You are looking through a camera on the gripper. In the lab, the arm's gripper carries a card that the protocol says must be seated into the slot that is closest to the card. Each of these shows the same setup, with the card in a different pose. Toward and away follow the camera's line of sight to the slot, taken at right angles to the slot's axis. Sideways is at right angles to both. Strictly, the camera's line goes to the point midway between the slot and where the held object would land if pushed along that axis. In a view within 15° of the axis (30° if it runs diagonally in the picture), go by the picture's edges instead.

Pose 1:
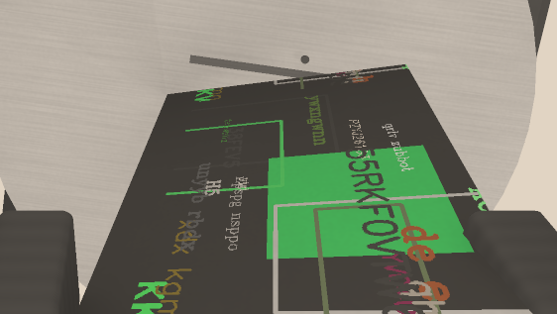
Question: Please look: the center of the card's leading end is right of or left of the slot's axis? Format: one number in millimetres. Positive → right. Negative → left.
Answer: -6.9
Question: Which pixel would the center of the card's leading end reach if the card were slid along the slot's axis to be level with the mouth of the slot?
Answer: (273, 74)
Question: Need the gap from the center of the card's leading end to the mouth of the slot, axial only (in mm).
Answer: 6.6 mm

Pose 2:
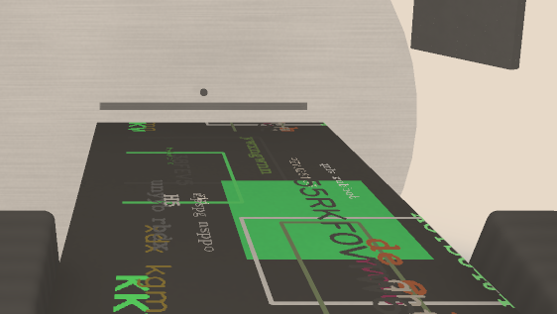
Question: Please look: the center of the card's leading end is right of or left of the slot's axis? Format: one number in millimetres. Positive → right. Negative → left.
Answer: 0.0
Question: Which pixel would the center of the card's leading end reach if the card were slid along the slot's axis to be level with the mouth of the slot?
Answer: (203, 106)
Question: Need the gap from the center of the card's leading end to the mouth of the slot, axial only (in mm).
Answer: 14.6 mm

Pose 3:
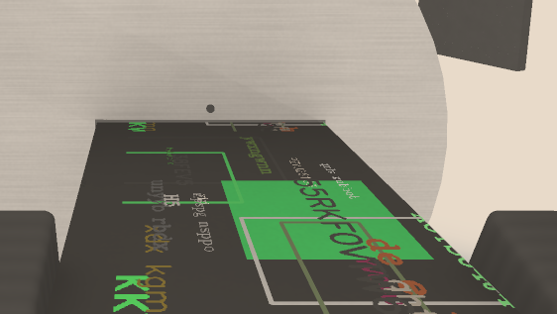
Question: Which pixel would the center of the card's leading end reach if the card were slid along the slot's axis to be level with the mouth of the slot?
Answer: (210, 123)
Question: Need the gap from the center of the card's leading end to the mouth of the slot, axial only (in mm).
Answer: 0.3 mm

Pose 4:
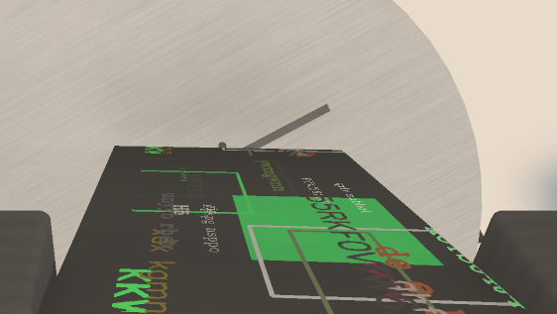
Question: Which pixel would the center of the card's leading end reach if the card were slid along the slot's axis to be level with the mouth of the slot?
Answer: (224, 143)
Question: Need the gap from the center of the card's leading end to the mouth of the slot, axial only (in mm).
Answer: 5.5 mm

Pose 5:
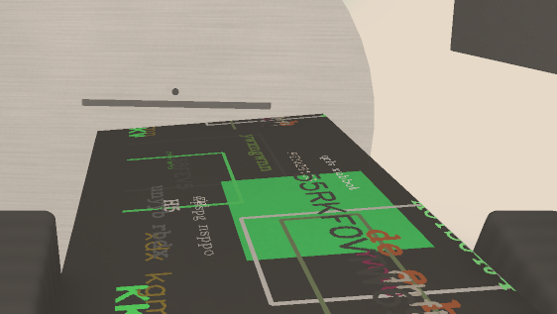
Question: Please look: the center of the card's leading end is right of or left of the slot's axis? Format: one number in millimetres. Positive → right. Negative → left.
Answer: 8.8
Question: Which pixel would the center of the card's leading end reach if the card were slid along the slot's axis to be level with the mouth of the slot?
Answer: (204, 92)
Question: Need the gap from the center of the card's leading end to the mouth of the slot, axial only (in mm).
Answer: 28.1 mm

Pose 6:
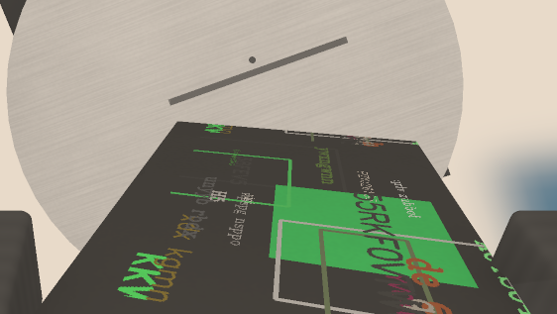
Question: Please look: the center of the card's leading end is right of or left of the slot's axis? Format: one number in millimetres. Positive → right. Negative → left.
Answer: 3.0
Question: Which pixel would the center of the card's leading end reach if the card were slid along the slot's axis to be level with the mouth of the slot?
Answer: (266, 94)
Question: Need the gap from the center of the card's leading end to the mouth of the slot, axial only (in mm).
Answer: 33.9 mm
